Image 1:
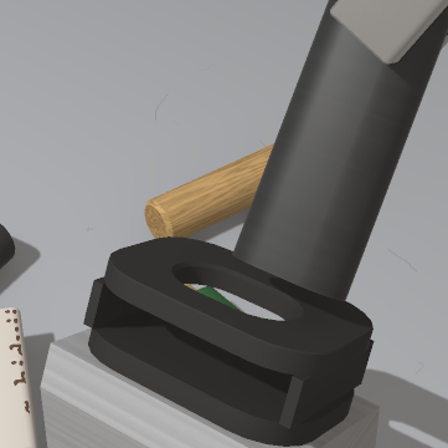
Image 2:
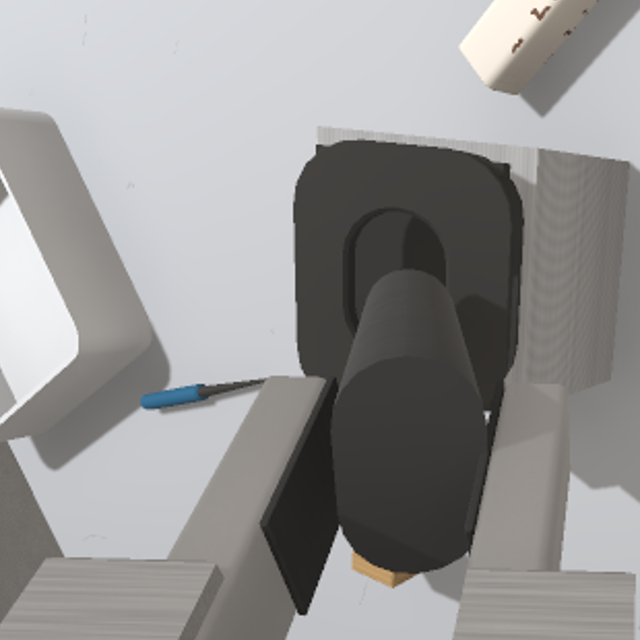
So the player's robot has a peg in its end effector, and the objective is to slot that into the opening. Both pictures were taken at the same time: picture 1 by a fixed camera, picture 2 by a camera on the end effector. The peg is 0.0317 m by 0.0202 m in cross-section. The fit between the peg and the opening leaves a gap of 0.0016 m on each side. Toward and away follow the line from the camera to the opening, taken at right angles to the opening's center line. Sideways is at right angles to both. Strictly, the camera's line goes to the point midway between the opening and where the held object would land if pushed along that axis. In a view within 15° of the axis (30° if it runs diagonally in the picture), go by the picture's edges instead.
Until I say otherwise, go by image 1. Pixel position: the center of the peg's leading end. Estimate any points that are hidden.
(288, 277)

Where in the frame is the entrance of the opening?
(236, 289)

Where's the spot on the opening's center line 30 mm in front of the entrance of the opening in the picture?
(265, 182)

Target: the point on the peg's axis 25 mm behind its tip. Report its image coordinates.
(322, 187)

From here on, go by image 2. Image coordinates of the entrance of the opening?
(395, 286)

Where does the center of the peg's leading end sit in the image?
(411, 336)

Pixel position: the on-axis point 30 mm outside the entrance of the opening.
(357, 303)

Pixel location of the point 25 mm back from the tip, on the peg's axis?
(412, 360)

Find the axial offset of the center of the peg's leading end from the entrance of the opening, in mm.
7.0

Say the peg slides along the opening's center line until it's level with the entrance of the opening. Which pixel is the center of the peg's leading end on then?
(418, 331)

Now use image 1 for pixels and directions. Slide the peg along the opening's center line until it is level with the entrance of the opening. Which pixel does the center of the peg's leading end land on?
(281, 301)

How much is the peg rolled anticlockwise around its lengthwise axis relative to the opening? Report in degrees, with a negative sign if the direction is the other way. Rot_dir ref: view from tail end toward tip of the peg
4

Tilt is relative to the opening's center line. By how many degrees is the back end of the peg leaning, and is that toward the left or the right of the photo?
5°, toward the right.

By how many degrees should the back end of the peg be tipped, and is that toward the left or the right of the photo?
5°, toward the left.

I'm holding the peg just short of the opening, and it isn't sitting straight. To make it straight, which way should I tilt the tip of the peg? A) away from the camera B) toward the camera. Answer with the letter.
A

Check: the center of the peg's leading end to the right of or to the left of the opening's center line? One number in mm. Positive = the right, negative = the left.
11.9

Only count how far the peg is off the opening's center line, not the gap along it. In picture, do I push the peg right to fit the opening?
No
